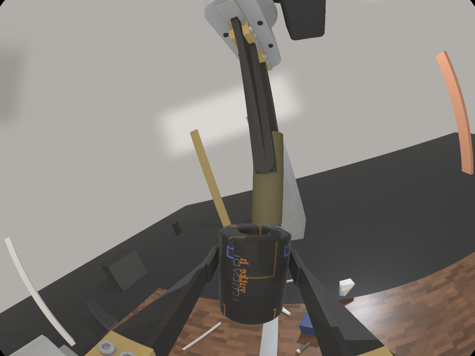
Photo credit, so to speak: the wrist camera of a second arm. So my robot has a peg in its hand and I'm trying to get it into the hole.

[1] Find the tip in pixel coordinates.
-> (266, 222)
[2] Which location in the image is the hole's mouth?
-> (253, 230)
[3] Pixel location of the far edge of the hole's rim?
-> (254, 226)
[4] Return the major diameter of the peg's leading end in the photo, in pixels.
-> 30 px
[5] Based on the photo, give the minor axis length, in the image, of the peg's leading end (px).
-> 6 px
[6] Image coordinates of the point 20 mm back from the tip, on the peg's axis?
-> (267, 195)
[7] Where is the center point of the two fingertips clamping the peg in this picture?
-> (270, 173)
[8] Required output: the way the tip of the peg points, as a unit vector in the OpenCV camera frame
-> [-0.02, 1.00, -0.03]
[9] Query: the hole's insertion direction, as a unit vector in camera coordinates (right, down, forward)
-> [-0.03, 1.00, -0.04]
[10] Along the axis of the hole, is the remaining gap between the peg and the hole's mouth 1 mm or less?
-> No
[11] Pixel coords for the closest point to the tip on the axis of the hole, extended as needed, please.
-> (254, 221)
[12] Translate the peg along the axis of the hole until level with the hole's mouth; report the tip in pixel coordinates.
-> (266, 231)
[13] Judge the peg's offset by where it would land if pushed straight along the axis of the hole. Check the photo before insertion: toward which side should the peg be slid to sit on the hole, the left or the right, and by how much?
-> The left, 9.4 mm
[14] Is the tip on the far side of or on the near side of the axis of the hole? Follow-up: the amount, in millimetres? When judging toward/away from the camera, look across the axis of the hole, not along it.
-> Can't tell exactly from this view: probably between 5.0 mm to the near side and 8.0 mm to the far side. I'd look again from closer, or from another side.
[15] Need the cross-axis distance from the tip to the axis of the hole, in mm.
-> 9.8 mm
